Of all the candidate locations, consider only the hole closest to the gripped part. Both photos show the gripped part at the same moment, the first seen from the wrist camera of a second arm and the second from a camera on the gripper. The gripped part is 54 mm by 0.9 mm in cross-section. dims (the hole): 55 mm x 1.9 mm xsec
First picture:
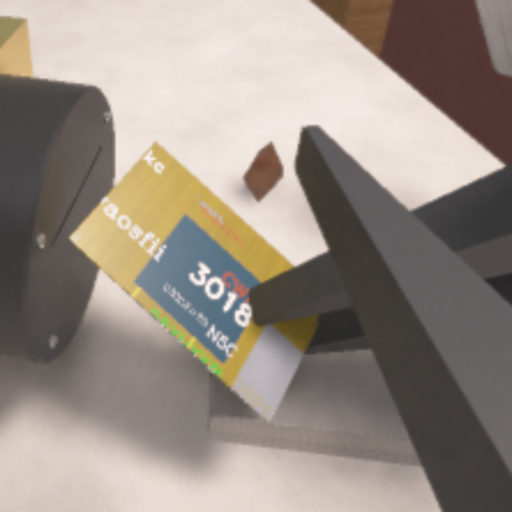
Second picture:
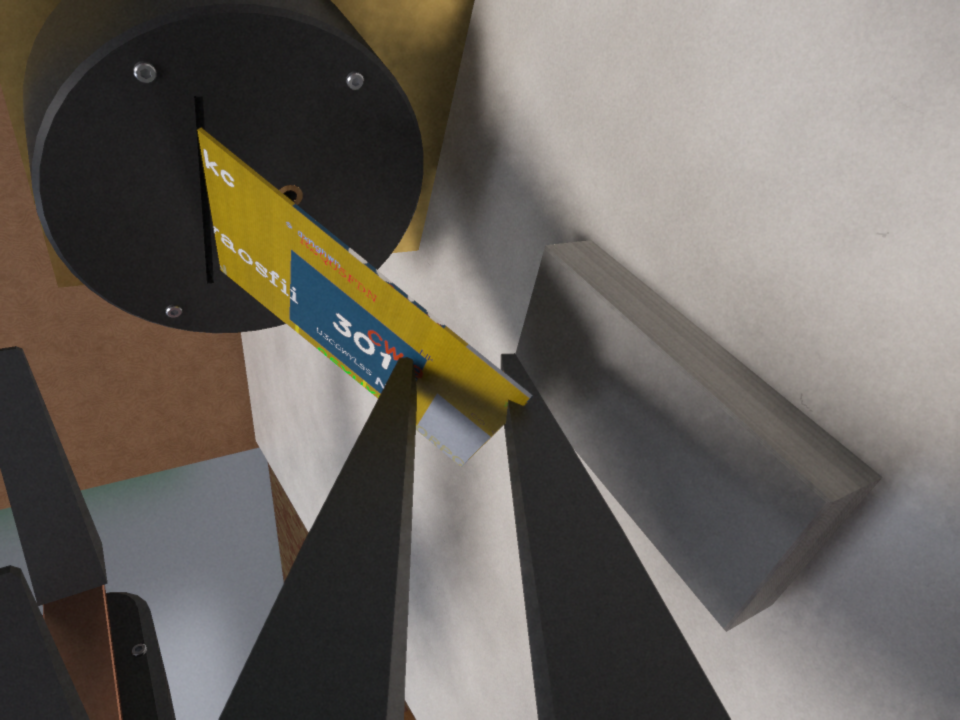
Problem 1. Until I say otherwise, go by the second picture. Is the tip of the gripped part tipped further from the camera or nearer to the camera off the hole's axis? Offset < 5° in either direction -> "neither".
Nearer
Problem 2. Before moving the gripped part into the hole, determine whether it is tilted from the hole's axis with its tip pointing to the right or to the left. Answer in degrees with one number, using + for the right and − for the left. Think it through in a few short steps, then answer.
Tip at [211, 209]
50 mm back along its center line: [372, 340]
If it were straight, that would be at [268, 357]
The difference has a component of 110.5 px to the right
At about 4.73 px/mm, that's 110.5 / 4.73 = 23.4 mm
Its tail end leans asin(23.4 / 50) = 28° that way, so its tip points to the left
So: -28
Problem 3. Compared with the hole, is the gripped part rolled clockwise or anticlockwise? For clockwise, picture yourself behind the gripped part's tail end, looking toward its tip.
Anticlockwise
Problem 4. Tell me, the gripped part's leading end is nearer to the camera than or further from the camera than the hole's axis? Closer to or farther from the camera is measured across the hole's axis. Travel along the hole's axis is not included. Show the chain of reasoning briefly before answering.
The second picture: tip at [211, 209], hole at [205, 200]
The first picture: tip at [114, 186], hole at [78, 192]
Let g be the gap along the axis, d the offset away from the second picture's camera, and s the offset to the right in the second picture
s ≈ 0.7 mm
In the second picture it looks 2.3 mm out along the axis: 0.57 g + 0.82 d = 2.3
In the first picture it looks 12.0 mm out along the axis: 0.96 g - 0.15 d + 0.23 s = 12.0
Solving: g = 11.5 mm, d = -5.2 mm
So: Nearer
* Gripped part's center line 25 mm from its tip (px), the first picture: [168, 235]
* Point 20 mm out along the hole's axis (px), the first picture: [134, 201]
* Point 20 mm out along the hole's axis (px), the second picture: [223, 249]
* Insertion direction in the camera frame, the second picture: [-0.45, -0.71, 0.54]
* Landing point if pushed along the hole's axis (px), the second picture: [201, 182]
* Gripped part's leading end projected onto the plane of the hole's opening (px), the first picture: [83, 181]
